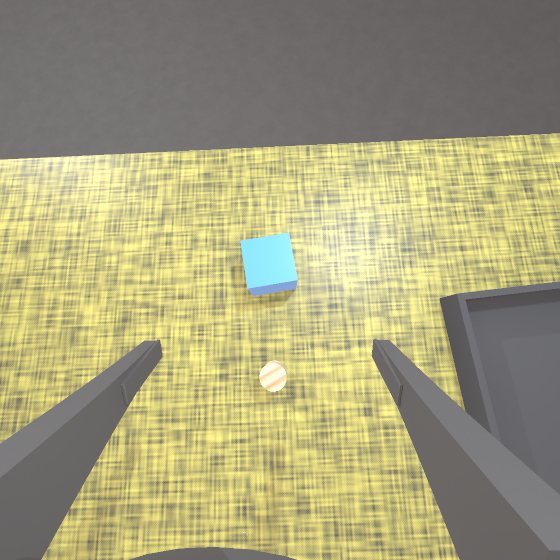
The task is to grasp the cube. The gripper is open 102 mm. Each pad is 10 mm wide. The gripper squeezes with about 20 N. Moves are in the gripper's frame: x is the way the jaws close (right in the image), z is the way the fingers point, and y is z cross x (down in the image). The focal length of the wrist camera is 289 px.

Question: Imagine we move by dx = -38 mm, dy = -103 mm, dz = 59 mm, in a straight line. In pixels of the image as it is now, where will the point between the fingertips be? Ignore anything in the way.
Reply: [200, 134]

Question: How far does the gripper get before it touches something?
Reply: All the way
